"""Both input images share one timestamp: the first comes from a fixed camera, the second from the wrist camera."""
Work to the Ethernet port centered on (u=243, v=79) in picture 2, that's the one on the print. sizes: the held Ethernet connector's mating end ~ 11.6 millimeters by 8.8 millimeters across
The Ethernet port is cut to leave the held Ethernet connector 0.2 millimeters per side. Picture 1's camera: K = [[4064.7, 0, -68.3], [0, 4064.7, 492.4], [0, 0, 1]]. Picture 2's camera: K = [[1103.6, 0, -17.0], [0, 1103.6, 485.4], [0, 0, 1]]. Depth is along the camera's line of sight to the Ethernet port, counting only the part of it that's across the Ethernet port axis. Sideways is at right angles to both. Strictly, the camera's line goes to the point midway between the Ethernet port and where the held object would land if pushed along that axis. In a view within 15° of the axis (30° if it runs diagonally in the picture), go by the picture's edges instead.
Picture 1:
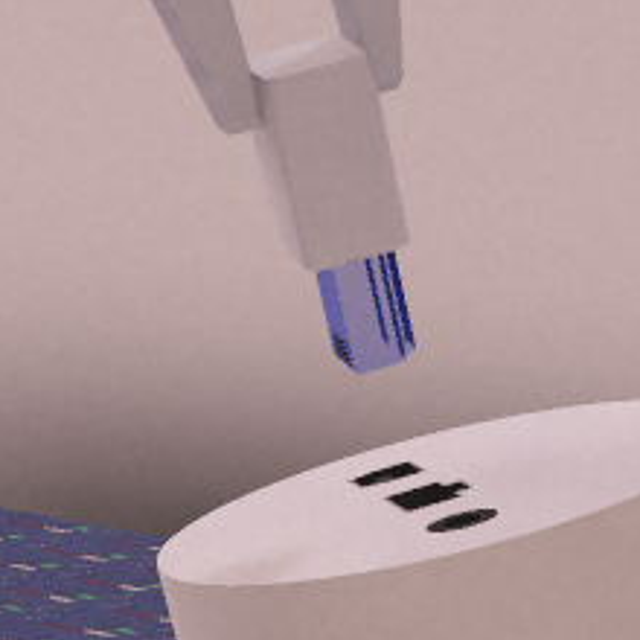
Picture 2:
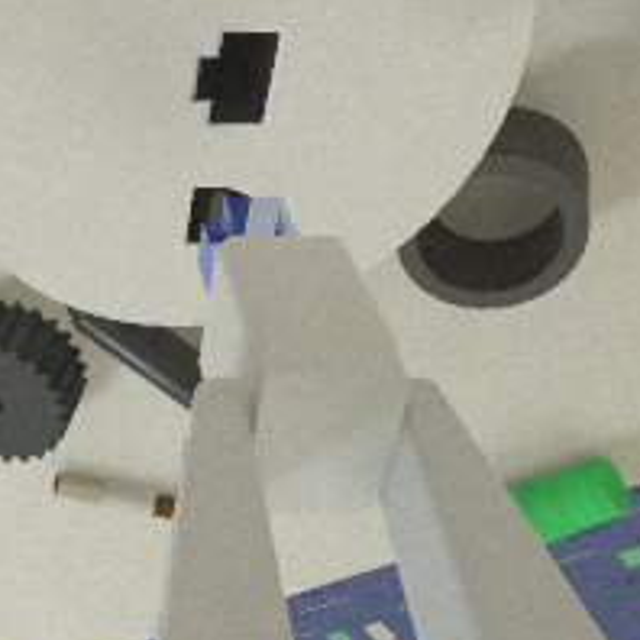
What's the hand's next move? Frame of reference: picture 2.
Tilt the held Ethernet connector's rear end 3° left and 6° away from the camera, pivoting on its tip. Shift the held Ethernet connector 0.0052 m right and 0.0109 m toward the camera. Then push it straight in.
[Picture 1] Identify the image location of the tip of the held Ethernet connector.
x=370, y=358
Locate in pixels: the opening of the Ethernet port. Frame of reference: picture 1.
x=422, y=497
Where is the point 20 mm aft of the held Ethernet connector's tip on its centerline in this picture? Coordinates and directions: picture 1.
x=336, y=209
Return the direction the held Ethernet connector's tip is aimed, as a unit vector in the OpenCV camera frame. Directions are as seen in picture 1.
[0.24, 0.93, 0.28]
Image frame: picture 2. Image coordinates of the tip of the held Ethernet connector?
x=245, y=240
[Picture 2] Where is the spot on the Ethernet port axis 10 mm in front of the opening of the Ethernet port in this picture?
x=256, y=120
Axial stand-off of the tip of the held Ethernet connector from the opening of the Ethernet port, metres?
0.0166 m
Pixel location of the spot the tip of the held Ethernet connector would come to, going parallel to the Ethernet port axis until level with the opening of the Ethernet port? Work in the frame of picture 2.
x=224, y=167
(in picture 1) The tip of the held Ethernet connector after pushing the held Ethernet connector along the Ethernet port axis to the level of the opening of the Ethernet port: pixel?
x=401, y=482
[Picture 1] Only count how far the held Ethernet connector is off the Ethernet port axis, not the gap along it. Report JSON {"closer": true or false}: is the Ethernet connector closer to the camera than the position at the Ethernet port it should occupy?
{"closer": false}
